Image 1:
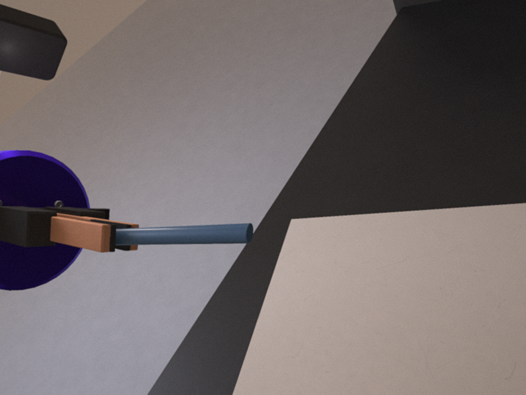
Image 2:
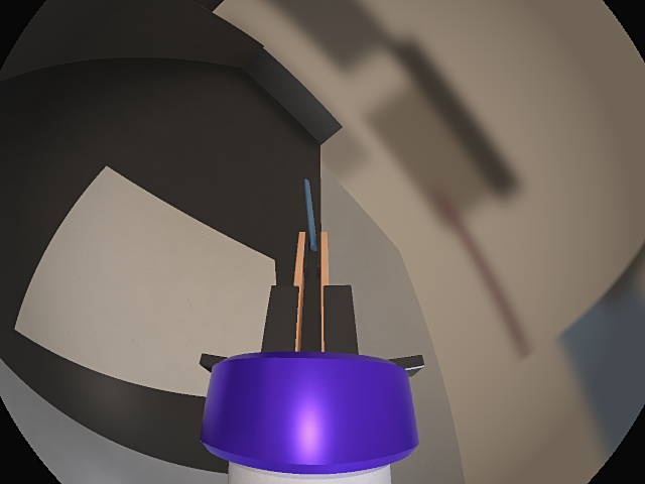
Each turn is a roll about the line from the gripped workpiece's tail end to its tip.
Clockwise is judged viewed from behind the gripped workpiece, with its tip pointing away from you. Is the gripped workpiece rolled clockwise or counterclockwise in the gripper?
counterclockwise
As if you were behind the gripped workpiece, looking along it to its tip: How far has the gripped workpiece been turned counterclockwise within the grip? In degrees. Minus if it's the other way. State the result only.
20
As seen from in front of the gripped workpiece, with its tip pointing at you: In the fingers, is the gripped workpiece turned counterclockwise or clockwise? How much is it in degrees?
clockwise, 20 deg
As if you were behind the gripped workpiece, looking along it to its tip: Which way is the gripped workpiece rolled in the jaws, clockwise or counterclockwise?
counterclockwise
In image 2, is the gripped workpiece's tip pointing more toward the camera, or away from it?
away
